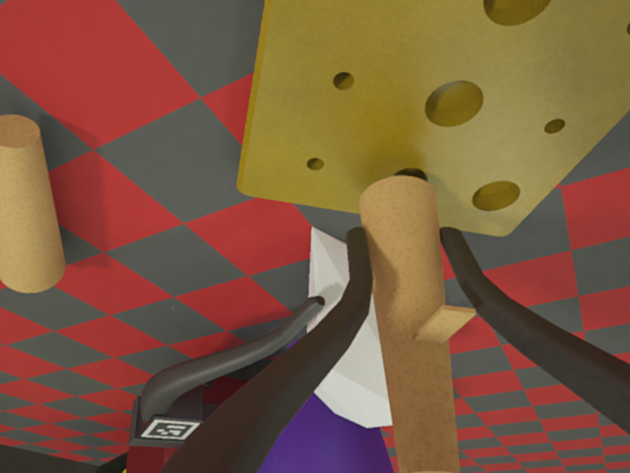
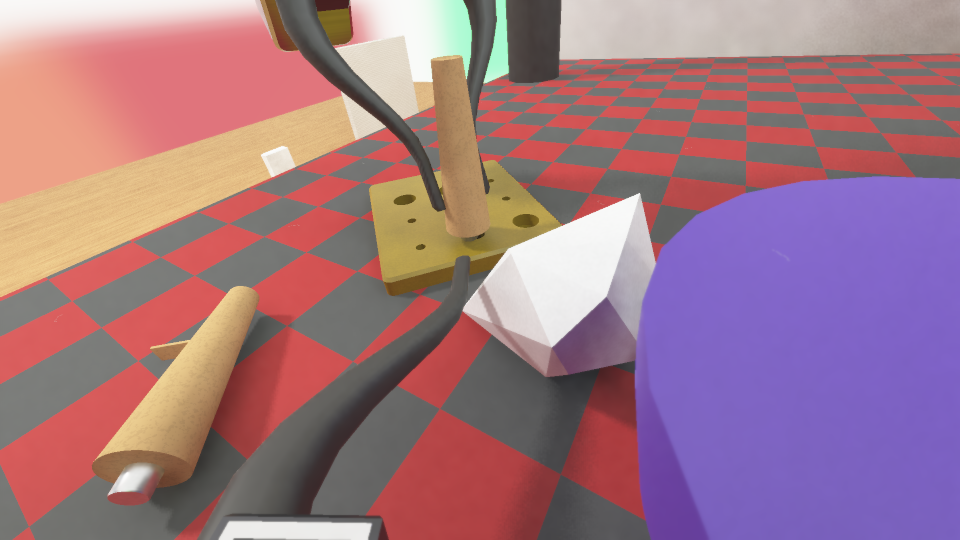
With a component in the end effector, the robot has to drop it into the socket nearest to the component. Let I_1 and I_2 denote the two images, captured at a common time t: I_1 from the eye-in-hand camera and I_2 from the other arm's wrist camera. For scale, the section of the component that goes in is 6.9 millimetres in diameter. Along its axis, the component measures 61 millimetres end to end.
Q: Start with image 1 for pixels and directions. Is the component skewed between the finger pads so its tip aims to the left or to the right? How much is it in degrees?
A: 0°

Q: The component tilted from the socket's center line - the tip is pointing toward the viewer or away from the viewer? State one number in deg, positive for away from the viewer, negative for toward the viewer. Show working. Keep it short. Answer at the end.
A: If it were straight, the component would be seen about 48° from end-on
It's seen about 48° from end-on
Its tail end leans 48 - 48 = 0°
Answer: 0
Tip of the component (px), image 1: (395, 184)
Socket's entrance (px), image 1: (408, 181)
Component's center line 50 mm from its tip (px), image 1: (421, 406)
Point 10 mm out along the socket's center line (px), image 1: (413, 215)
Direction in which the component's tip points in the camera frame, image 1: [0.01, -0.81, 0.58]
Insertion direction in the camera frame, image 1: [0.01, -0.81, 0.58]
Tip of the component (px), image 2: (469, 236)
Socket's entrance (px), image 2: (474, 233)
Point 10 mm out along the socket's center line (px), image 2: (472, 211)
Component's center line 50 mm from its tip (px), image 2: (451, 98)
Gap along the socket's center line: 0.2 mm
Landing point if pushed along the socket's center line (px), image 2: (469, 237)
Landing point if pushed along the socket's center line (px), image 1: (395, 184)
